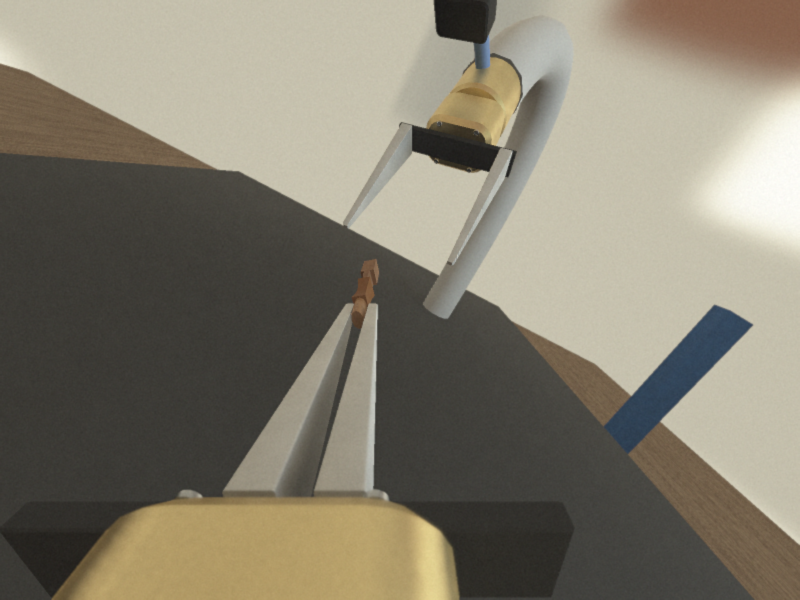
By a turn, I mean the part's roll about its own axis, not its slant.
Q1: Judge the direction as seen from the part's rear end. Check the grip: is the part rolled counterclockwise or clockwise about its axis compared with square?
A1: counterclockwise
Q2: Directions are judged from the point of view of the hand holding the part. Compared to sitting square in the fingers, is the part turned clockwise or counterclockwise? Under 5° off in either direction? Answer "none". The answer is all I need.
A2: counterclockwise
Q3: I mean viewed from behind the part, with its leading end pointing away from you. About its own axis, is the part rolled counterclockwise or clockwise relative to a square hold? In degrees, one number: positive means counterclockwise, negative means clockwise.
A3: +11
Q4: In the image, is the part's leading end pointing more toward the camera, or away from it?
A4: away
